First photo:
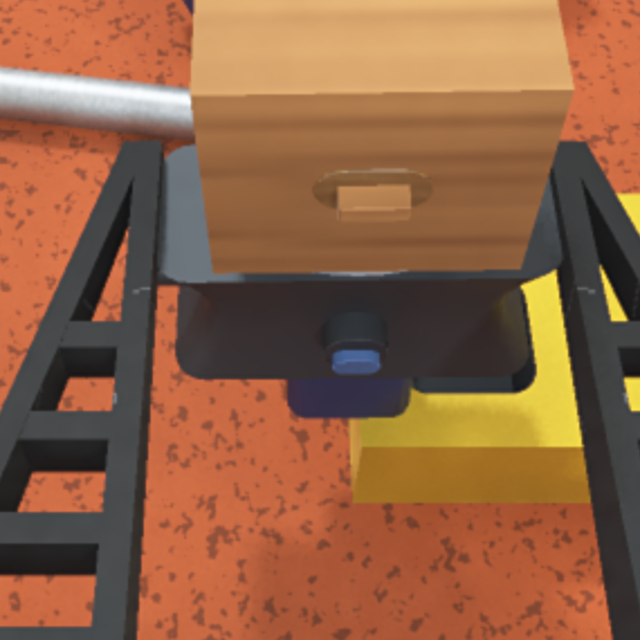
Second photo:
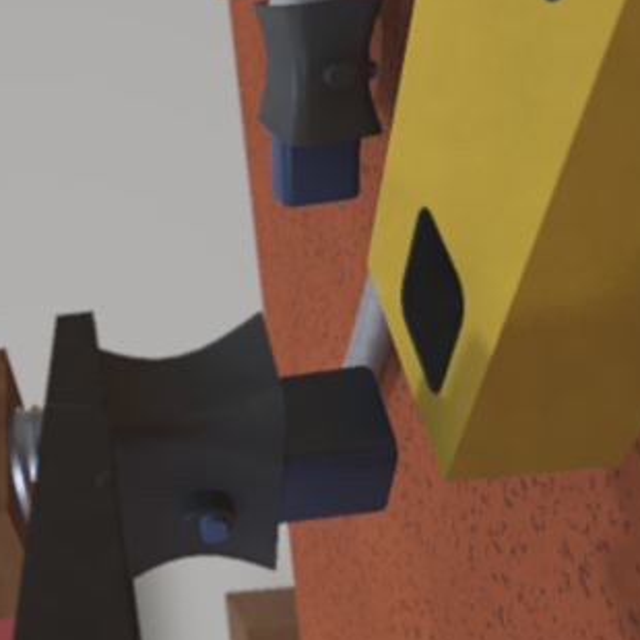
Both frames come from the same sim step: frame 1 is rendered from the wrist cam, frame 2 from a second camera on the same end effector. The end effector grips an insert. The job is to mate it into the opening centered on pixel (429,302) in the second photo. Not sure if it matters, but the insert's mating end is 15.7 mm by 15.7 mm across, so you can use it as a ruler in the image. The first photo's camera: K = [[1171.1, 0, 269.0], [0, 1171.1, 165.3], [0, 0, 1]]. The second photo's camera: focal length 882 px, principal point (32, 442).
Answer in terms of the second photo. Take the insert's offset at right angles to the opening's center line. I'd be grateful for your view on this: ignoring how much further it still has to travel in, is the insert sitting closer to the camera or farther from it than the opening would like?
farther

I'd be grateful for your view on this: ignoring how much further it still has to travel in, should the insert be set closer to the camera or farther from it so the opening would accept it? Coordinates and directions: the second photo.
closer

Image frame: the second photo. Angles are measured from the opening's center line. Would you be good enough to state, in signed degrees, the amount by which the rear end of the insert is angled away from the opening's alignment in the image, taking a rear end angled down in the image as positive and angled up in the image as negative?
+2°

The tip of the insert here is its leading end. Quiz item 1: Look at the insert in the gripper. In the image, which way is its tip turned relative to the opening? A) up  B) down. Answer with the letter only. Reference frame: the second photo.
A

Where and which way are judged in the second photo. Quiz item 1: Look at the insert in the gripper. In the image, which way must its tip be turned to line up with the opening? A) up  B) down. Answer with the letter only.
B

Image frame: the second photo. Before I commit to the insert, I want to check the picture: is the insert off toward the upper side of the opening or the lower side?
It's off toward the lower side in the picture.
